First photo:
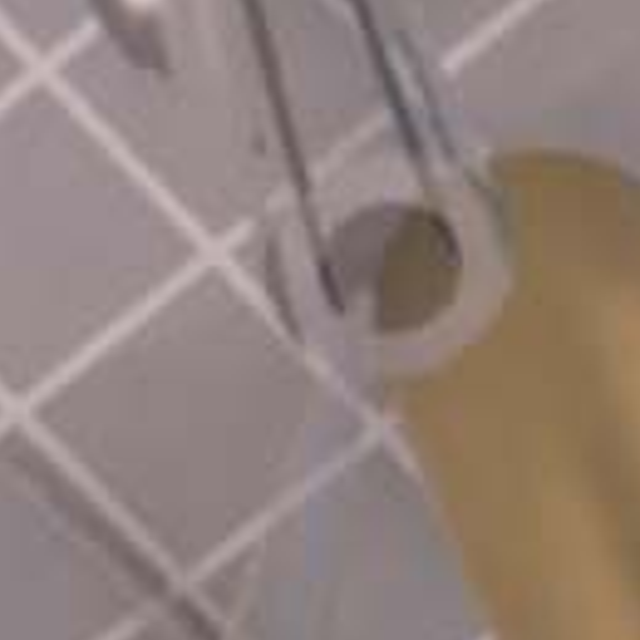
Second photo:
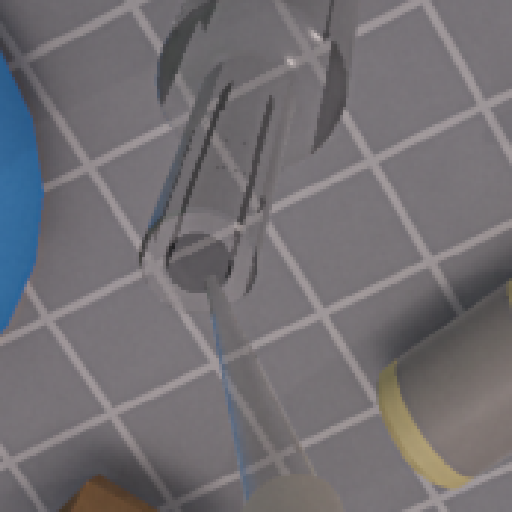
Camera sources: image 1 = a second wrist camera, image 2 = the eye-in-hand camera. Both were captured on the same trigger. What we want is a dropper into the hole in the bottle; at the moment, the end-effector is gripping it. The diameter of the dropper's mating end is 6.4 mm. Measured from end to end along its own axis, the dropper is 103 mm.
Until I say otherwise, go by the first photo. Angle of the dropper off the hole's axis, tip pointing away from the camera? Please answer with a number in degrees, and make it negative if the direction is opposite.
-2.1
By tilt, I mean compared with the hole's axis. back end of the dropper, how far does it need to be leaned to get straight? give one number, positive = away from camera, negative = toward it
-2.1°
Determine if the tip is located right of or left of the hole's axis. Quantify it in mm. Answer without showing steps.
1.8 mm left
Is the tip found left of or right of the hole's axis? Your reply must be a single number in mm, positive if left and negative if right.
+1.8
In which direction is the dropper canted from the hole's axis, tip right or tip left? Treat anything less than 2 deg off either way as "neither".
right
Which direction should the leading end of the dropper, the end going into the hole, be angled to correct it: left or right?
left
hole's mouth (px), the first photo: [391, 268]
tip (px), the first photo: [362, 299]
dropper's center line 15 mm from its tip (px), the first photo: [321, 473]
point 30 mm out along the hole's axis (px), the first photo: [491, 569]
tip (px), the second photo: [211, 281]
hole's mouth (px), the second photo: [198, 263]
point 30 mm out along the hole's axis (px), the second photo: [150, 423]
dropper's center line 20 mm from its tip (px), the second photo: [240, 370]
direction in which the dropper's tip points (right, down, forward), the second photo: [-0.27, -0.24, 0.93]
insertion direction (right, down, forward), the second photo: [-0.01, -0.30, 0.95]
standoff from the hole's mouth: 3.4 mm
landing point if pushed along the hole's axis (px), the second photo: [215, 265]
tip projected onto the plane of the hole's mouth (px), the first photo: [353, 271]
